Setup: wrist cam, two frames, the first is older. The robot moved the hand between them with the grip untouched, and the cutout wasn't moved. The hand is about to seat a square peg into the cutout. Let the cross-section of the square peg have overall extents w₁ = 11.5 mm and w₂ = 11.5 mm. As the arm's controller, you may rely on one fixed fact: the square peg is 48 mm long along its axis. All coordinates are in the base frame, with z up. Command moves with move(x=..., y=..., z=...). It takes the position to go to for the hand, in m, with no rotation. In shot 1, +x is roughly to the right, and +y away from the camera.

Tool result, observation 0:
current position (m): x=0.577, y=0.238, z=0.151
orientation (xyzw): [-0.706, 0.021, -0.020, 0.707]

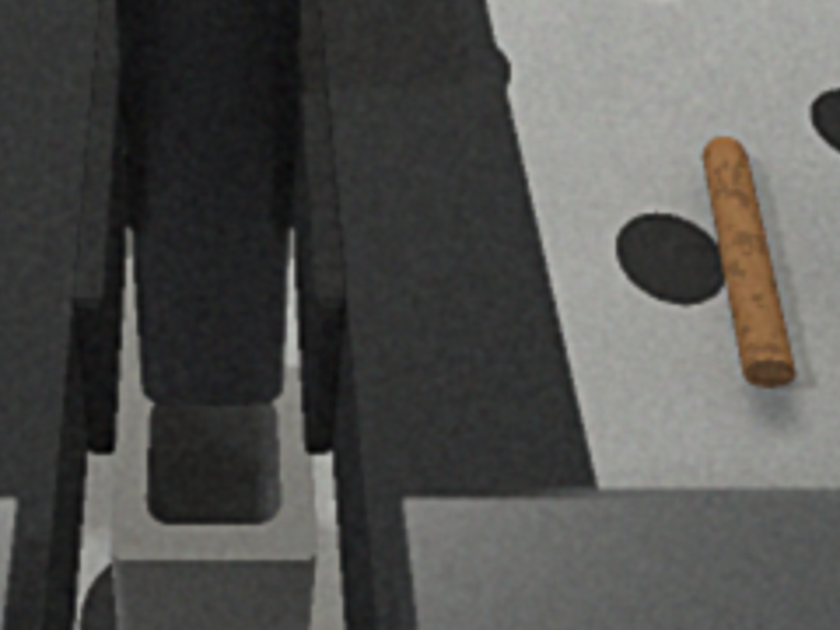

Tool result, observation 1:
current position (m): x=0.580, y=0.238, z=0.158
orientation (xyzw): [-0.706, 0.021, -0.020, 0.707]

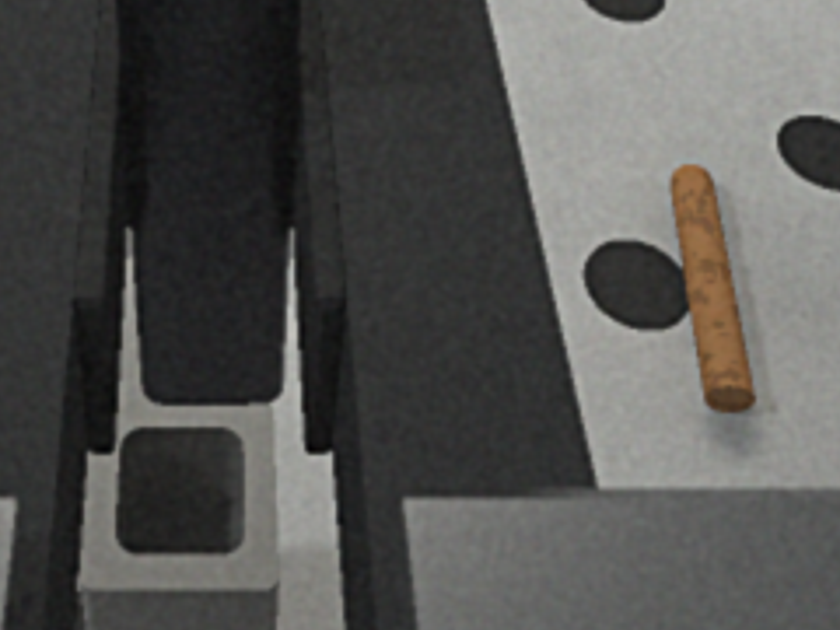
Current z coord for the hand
0.158 m

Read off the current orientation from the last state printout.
[-0.706, 0.021, -0.020, 0.707]

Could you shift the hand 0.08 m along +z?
move(x=0.580, y=0.238, z=0.238)
